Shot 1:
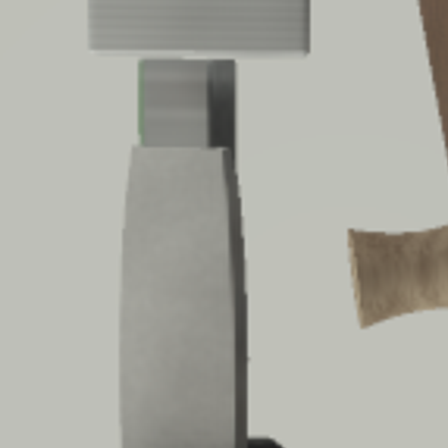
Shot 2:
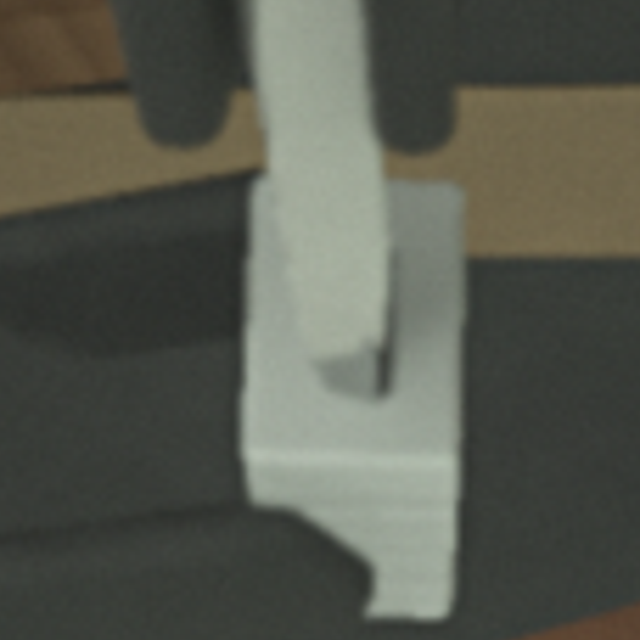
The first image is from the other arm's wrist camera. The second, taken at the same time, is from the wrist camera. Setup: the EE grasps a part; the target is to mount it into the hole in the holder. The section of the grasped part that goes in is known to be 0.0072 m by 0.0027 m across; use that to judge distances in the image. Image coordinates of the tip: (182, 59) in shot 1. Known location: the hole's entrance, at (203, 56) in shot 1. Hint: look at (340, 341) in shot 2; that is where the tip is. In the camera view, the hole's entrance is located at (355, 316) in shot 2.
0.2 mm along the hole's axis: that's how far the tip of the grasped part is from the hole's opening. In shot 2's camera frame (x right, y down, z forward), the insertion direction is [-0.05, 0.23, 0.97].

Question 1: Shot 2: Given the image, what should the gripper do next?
Twist the part 12 degrees clockwise, as seen from its tail end. Shift the part 0.8 mm right and 1.4 mm farther from the camera. Then push it straight in.
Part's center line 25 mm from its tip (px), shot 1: (184, 411)
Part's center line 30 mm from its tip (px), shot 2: (302, 12)
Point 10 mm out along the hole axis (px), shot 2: (351, 222)
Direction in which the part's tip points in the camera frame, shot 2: [-0.02, 0.23, 0.97]
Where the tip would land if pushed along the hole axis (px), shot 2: (340, 343)
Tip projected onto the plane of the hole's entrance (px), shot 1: (182, 56)
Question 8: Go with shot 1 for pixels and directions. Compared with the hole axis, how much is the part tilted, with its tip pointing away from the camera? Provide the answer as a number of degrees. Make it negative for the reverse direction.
+1
